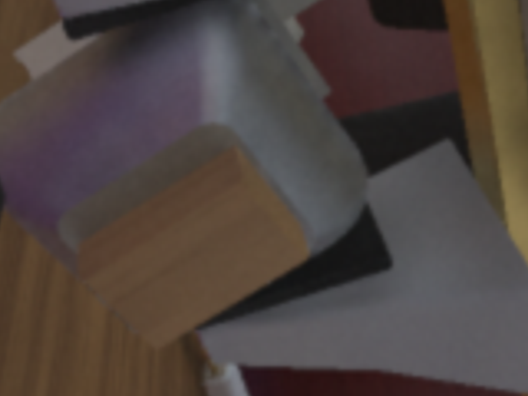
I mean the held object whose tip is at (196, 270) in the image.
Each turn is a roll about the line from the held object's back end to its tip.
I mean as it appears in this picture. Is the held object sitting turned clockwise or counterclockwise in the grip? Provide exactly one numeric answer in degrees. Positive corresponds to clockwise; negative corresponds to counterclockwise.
-17
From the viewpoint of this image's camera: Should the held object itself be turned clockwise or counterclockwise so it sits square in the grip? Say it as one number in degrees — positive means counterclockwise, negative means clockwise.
-17
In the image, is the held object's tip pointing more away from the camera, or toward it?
Toward
